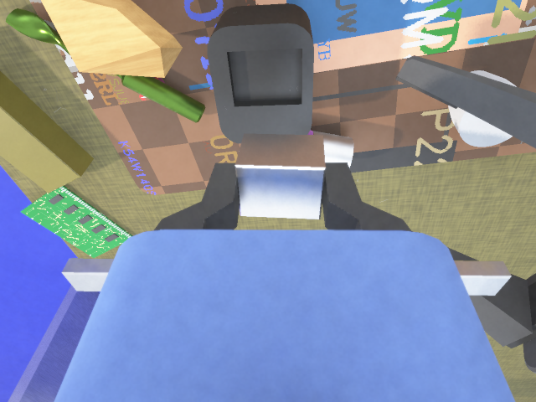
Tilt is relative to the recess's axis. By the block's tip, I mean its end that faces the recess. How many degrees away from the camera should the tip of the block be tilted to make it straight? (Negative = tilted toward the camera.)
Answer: -3°
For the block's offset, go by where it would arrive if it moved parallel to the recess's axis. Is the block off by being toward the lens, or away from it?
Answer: Away from the lens, 16.1 mm.
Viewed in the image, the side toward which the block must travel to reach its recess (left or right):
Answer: Left
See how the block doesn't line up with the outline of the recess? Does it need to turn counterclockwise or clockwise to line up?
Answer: counterclockwise
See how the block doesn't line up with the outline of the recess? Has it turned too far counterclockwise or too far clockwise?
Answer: clockwise
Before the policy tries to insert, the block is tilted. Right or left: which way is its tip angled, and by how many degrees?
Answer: Right, 3 degrees
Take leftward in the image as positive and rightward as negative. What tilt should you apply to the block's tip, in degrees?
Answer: 3°
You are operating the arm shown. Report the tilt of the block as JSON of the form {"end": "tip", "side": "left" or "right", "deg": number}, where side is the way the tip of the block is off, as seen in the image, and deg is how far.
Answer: {"end": "tip", "side": "right", "deg": 3}
